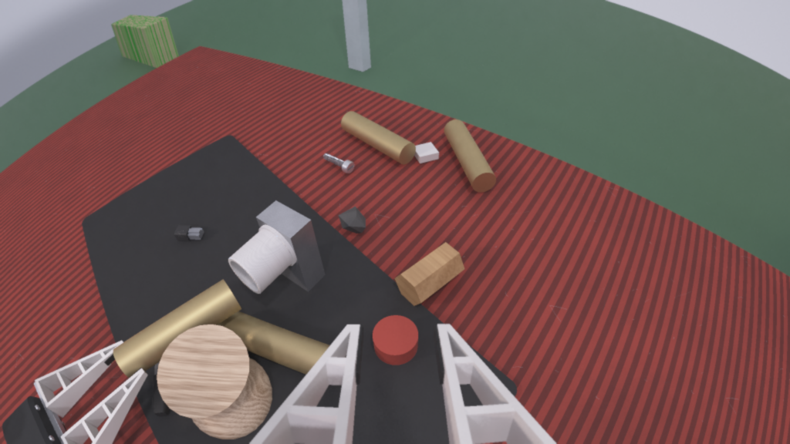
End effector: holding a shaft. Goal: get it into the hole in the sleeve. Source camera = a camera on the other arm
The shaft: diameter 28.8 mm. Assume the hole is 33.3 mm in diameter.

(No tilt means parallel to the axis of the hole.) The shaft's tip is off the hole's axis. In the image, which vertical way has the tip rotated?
Down
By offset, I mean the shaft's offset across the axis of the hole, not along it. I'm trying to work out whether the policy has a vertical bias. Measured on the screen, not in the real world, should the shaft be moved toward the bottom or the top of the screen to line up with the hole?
Top
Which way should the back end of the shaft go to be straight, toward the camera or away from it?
Toward the camera, by 9°.
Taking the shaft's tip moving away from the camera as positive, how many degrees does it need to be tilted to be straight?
9°
